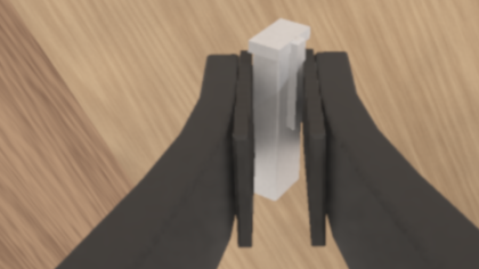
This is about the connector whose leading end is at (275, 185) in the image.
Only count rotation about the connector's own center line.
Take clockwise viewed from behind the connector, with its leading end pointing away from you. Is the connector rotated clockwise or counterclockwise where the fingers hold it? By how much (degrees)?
clockwise, 32.0°
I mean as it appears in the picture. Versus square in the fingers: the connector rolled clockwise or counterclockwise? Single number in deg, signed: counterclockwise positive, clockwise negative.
-32.0
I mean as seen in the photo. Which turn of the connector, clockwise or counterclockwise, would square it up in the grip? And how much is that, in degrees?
counterclockwise, 32.0°
